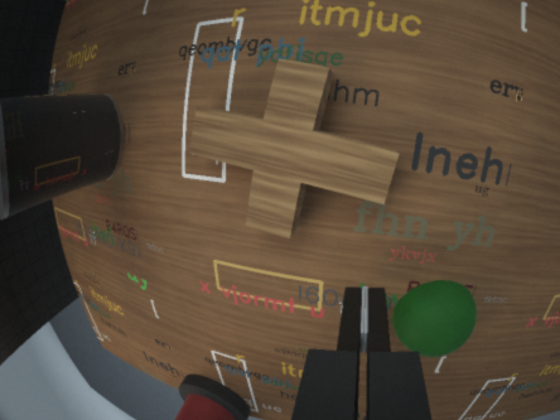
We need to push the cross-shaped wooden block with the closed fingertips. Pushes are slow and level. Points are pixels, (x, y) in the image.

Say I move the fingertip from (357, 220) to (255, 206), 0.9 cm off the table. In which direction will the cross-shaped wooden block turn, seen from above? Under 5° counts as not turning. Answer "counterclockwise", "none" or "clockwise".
clockwise
